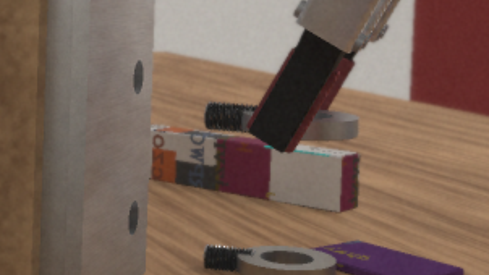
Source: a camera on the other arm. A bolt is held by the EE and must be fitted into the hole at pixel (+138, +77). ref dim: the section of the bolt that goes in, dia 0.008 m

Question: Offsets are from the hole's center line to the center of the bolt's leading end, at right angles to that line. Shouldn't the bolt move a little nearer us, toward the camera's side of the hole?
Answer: Yes
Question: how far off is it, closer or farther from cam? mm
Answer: farther, 22.1 mm
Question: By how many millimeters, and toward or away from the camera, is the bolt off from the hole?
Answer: 22.1 mm away from the camera.
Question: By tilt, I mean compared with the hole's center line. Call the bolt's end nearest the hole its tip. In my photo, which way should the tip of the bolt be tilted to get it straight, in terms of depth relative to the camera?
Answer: Toward the camera
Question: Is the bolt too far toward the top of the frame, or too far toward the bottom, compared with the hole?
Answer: Too far toward the bottom
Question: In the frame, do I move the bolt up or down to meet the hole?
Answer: up
